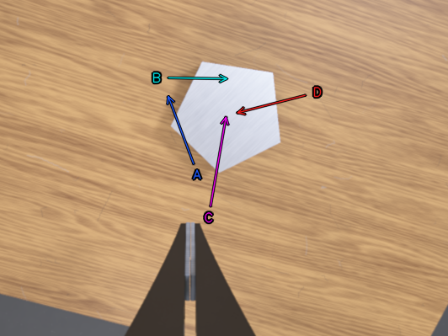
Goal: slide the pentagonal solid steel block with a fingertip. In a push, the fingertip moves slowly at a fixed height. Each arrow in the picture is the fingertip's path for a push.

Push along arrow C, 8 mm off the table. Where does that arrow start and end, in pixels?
From (210, 206) to (225, 117)

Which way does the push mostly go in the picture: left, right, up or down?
up

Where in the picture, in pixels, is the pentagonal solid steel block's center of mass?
(227, 114)

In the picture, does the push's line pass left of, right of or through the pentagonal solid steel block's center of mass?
Through it

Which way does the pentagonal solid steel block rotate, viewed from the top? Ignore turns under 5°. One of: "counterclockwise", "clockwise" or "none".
none
